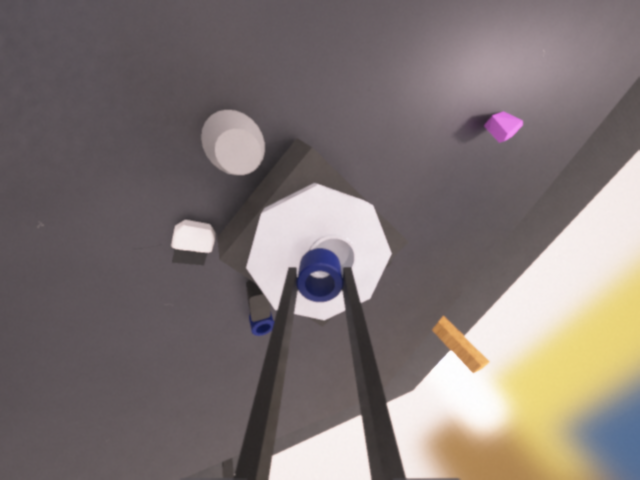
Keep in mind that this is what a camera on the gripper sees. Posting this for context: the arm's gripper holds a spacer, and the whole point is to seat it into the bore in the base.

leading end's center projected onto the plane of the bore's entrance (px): [318, 259]
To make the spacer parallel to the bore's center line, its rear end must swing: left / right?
right
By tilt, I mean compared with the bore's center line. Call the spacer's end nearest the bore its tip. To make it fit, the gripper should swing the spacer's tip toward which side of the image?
Left
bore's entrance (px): [332, 259]
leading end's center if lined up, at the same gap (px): [335, 266]
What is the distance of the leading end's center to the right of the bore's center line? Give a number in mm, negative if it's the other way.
-8.9
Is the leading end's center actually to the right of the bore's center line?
no
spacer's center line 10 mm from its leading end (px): [319, 275]
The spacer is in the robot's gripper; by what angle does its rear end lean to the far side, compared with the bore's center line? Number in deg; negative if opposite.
2
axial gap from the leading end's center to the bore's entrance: 10.2 mm
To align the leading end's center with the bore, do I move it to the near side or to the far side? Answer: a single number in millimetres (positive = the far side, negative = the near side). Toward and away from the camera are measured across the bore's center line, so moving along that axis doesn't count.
3.6
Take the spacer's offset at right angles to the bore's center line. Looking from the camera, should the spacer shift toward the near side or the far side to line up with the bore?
Far side
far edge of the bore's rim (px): [338, 278]
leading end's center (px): [319, 266]
